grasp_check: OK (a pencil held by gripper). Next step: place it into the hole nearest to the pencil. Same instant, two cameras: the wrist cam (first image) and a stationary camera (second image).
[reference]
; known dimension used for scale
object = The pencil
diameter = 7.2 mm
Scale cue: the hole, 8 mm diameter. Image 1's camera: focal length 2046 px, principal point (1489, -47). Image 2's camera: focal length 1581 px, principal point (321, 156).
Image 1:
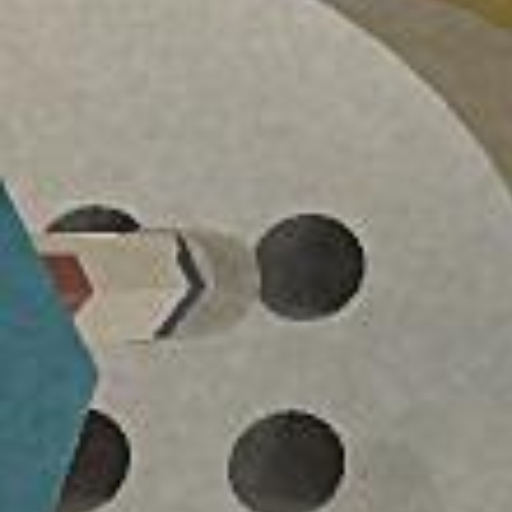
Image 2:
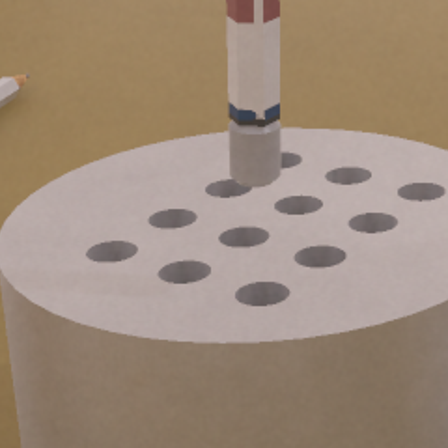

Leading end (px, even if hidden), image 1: (206, 283)
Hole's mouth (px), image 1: (307, 267)
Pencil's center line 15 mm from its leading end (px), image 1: (100, 286)
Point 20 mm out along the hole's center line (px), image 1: (193, 285)
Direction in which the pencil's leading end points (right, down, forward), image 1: [-0.19, 0.14, 0.97]
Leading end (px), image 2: (255, 180)
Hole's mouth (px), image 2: (262, 293)
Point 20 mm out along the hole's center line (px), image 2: (254, 165)
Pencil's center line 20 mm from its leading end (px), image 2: (253, 45)
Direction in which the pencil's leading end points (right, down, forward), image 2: [0.00, 0.92, 0.39]
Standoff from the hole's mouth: 17.8 mm
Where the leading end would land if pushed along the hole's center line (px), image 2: (262, 293)
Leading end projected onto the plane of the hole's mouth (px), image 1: (307, 267)

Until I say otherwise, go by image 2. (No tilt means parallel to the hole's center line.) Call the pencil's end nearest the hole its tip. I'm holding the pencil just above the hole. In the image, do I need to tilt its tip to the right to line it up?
Yes

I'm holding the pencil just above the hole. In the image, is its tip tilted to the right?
No

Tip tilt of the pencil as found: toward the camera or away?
As found, the tip is tilted 2° away from the camera.
